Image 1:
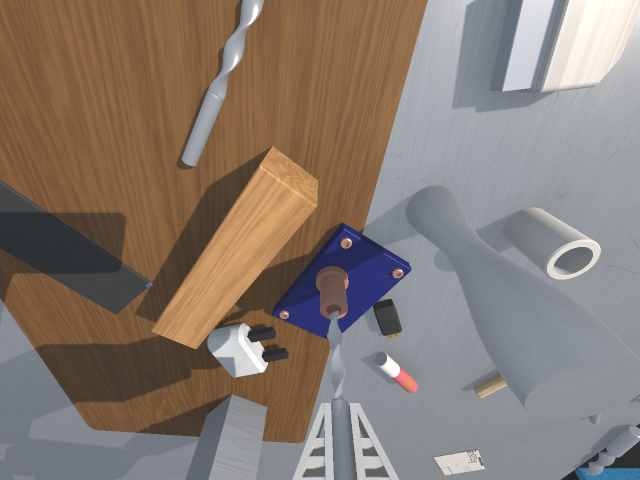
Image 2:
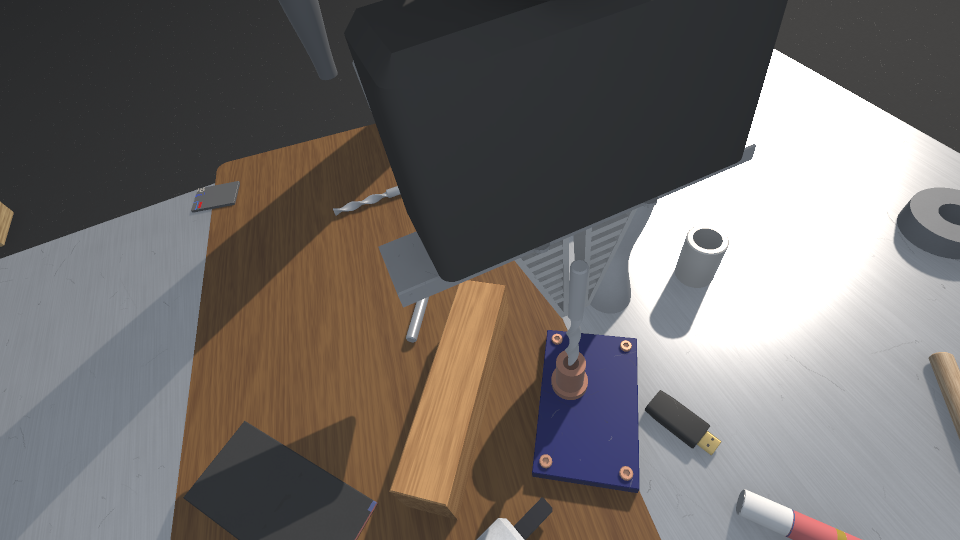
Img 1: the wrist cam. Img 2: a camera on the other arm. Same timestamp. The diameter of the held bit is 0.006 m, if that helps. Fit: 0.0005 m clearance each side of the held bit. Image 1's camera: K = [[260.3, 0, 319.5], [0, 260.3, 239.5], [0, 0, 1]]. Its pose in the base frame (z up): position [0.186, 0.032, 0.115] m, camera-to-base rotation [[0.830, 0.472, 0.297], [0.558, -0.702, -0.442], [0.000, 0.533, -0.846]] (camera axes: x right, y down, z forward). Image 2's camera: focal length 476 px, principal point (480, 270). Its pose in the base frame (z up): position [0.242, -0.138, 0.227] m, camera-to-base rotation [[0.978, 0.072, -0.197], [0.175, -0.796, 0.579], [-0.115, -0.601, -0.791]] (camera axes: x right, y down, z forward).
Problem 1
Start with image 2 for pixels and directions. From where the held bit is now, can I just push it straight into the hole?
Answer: Yes. It's lined up and straight, so push it straight in.
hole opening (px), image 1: (333, 309)
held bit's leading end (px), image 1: (334, 314)
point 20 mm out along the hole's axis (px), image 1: (336, 347)
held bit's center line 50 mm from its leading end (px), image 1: (341, 446)
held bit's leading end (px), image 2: (571, 359)
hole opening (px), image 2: (571, 362)
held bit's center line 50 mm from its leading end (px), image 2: (576, 297)
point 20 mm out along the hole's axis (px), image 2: (572, 341)
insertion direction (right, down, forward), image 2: [0.12, 0.60, 0.79]
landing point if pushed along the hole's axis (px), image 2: (571, 362)
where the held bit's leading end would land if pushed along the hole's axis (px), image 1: (333, 309)
